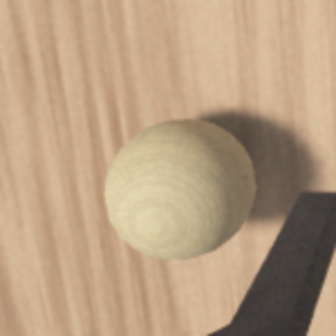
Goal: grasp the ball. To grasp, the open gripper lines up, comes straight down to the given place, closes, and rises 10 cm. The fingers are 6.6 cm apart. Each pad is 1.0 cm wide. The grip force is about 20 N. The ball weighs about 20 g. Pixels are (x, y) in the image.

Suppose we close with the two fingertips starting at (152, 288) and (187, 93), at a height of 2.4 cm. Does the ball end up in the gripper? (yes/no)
yes
